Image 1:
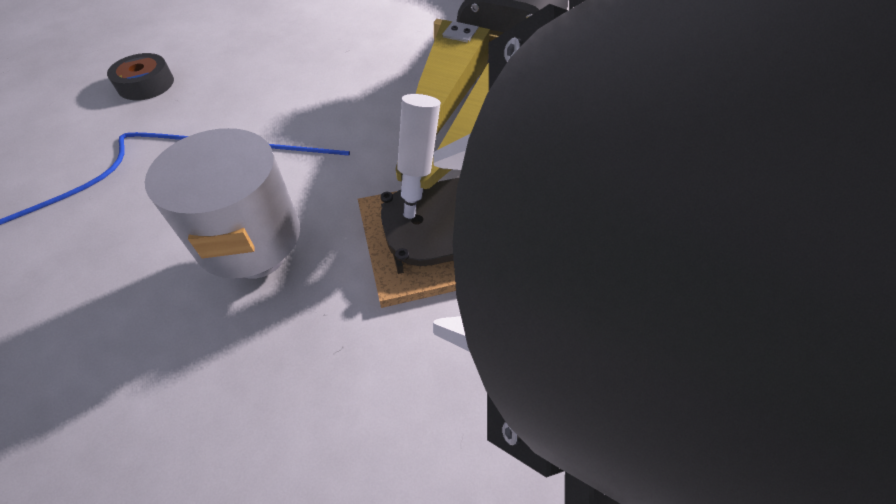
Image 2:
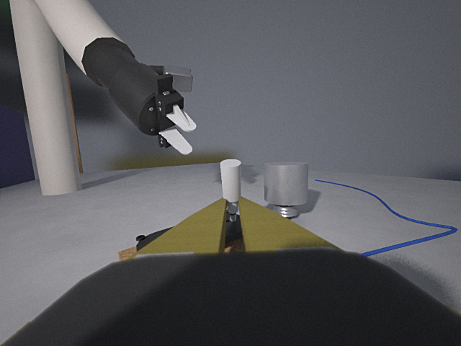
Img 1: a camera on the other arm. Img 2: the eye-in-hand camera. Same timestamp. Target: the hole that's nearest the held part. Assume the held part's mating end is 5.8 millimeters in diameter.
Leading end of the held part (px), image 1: (409, 215)
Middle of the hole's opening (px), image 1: (416, 219)
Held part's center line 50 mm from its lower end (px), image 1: (419, 119)
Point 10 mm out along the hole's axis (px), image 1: (415, 206)
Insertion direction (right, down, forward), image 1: [0.00, 0.60, 0.80]
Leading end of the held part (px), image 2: (233, 219)
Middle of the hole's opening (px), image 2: (228, 220)
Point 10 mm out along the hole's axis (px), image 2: (228, 210)
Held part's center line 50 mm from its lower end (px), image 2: (231, 172)
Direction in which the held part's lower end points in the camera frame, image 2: [0.04, 0.90, 0.44]
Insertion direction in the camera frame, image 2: [0.04, 0.99, 0.12]
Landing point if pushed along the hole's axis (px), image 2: (233, 220)
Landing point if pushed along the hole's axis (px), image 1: (409, 216)
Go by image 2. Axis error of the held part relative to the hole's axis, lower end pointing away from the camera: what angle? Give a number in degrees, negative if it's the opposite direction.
+19
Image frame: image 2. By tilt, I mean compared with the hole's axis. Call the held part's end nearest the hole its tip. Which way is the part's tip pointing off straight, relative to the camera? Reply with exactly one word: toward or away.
away
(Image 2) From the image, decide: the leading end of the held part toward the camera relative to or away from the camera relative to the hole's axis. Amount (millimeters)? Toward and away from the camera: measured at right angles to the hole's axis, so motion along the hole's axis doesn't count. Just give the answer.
0 mm
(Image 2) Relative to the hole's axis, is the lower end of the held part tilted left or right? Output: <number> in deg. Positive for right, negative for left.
0
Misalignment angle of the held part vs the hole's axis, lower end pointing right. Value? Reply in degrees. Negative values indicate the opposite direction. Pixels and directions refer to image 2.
0
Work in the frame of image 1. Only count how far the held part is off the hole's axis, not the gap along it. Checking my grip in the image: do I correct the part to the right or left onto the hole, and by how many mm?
Right, 4 mm
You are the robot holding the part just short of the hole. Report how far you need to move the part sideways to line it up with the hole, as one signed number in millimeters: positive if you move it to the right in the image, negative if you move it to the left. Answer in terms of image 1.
+4 mm
